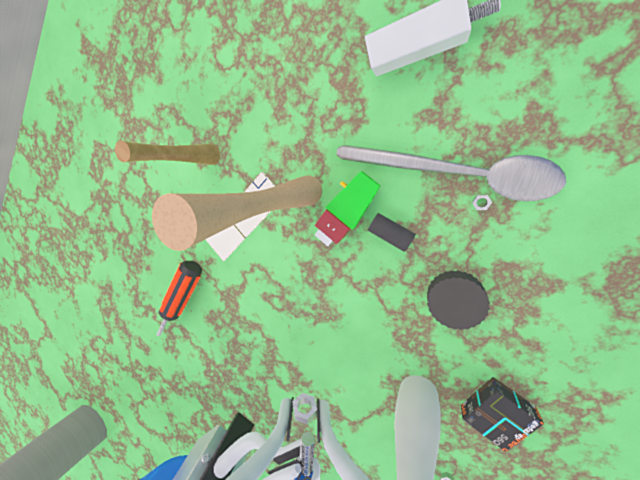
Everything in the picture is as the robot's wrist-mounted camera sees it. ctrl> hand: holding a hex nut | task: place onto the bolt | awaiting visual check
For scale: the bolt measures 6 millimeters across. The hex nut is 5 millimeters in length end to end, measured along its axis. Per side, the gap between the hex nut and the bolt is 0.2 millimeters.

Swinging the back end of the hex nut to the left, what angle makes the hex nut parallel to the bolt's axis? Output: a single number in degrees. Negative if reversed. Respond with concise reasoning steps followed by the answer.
Leading end at (305, 411)
10 mm back along its center line: (304, 400)
If it were straight, that would be at (305, 396)
The difference has a component of 1.2 px to the left
At about 2.37 px/mm, that's 1.2 / 2.37 = 0.5 mm
Its back end leans asin(0.5 / 10) = 3° that way, so its leading end points to the right
Answer: -3
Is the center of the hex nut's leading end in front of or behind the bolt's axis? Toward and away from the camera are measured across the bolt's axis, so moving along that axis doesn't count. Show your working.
Leading end at (305, 411), bolt at (307, 438)
Gap along the axis ≈ 0.9 mm
Pushed straight on, it lands at (305, 412)
Its miss has a component of 26.2 px away from the viewer
Scale that way ≈ 2.42 px/mm
Offset = 26.2 / 2.42 = 10.8 mm
Answer: Behind
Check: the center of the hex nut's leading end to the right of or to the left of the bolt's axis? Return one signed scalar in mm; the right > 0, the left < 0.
-1.8
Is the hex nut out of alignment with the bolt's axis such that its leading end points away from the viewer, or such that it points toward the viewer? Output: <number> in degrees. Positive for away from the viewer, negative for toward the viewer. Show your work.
Leading end at (305, 411)
10 mm back along its center line: (304, 400)
If it were straight, that would be at (305, 396)
The difference has a component of 3.4 px toward the viewer
At about 2.25 px/mm, that's 3.4 / 2.25 = 1.5 mm
Its back end leans asin(1.5 / 10) = 9° that way, so its leading end points away from the viewer
Answer: 9
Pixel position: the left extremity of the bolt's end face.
(300, 438)
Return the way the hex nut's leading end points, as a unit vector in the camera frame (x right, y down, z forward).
[0.03, 0.81, 0.58]
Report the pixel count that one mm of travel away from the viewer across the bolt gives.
2.6
